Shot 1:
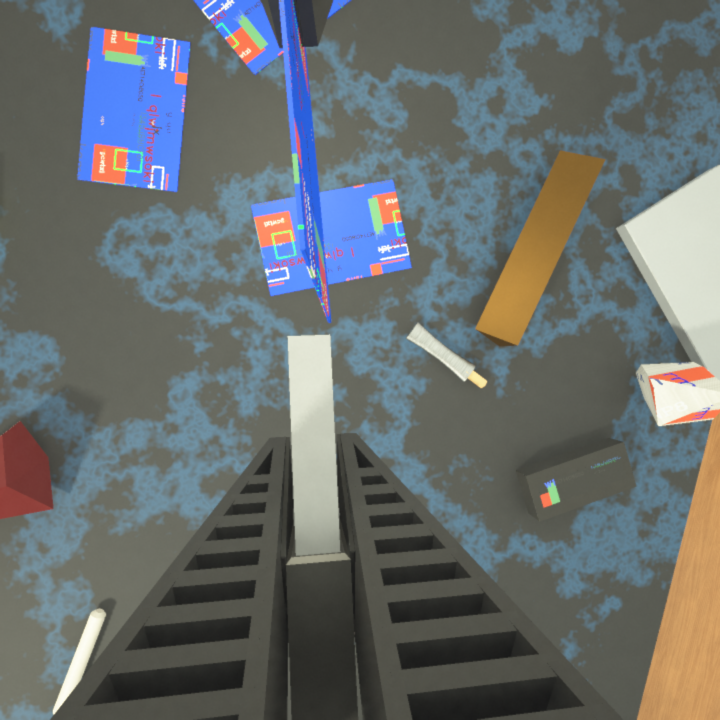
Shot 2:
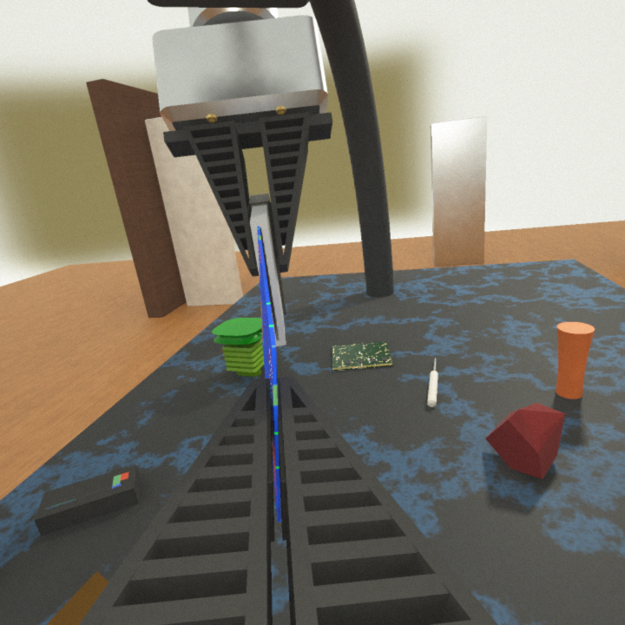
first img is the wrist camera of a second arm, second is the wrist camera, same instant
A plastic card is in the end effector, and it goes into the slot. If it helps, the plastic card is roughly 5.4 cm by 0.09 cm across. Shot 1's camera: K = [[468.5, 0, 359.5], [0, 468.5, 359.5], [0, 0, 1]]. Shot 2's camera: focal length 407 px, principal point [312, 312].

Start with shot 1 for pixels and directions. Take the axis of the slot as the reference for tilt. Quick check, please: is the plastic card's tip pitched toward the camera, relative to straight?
Yes
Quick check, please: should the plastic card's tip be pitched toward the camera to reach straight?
No
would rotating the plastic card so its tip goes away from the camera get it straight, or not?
yes
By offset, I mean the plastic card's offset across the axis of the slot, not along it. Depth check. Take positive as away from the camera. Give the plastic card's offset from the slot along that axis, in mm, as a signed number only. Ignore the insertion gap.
-5
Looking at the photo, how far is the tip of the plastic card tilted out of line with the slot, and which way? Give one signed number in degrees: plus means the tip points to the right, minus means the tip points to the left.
2°
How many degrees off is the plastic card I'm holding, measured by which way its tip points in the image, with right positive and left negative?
2°
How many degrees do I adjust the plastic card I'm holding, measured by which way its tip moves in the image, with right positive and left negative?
-2°
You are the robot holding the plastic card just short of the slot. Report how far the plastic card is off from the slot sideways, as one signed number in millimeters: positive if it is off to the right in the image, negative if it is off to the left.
+3 mm
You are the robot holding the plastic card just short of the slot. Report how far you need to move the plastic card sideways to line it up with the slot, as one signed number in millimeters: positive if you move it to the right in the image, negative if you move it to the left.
-3 mm
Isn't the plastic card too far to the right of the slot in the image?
Yes
